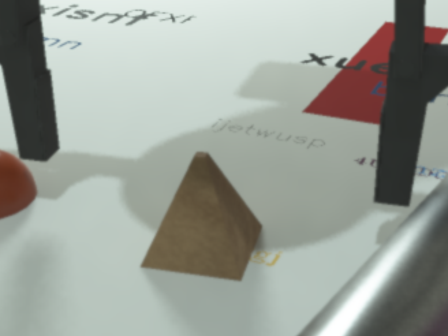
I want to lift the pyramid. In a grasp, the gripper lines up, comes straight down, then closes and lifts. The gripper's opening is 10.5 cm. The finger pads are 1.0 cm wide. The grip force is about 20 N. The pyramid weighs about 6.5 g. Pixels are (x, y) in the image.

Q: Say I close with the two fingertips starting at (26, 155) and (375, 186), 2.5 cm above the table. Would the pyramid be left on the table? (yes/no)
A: no
